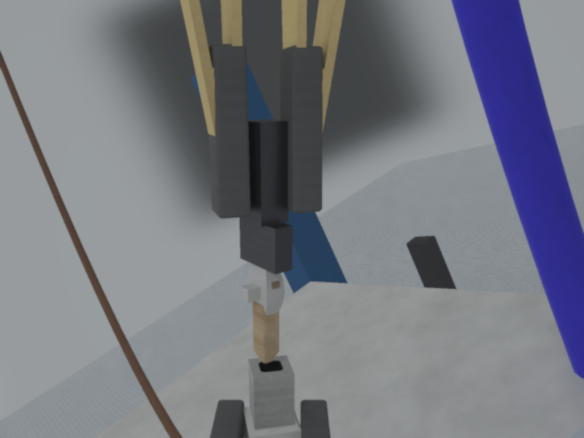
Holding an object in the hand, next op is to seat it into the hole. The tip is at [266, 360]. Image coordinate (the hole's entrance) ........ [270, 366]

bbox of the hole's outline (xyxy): [258, 360, 283, 372]
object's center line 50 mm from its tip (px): [264, 154]
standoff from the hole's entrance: 2.2 mm
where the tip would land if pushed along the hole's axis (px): [266, 368]
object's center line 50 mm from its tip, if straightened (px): [262, 153]
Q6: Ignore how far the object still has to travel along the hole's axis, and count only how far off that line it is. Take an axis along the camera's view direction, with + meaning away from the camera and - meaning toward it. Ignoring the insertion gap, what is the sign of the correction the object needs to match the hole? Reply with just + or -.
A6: +
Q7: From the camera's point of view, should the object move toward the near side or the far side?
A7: Toward the far side.
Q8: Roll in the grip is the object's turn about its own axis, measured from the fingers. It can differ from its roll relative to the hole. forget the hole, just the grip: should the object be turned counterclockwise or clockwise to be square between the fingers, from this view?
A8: clockwise
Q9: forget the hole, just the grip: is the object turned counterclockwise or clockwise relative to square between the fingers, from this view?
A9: counterclockwise
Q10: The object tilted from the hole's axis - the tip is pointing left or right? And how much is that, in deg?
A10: left, 1 degree
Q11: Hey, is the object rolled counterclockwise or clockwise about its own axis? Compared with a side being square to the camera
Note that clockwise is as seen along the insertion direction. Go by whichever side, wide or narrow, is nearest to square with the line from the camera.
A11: counterclockwise
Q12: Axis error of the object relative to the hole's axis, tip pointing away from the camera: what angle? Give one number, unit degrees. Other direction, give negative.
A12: 2
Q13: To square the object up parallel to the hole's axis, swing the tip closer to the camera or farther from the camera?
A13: closer
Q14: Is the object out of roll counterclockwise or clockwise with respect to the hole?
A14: counterclockwise
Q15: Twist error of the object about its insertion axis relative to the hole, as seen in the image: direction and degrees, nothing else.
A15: counterclockwise 26°
